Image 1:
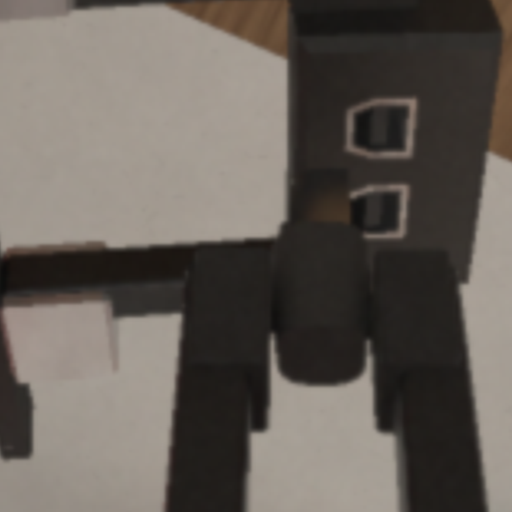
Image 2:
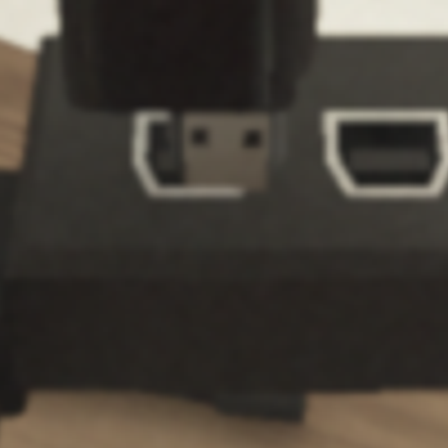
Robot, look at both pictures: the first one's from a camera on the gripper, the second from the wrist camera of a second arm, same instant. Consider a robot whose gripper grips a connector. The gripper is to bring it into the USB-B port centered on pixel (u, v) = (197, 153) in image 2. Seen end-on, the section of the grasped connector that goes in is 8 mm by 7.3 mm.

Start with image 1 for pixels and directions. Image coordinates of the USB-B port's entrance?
(380,128)
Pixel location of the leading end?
(319,190)
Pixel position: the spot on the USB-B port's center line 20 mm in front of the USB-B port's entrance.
(401,224)
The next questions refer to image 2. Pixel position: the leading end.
(226,151)
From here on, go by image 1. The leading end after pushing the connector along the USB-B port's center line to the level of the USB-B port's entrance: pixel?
(312,146)
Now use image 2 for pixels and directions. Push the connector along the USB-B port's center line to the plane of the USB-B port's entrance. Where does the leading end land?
(228,241)
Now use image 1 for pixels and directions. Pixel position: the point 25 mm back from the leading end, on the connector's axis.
(321,330)
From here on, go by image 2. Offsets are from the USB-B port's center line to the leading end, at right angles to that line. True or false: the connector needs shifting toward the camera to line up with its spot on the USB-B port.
False
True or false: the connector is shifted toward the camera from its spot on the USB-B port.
True
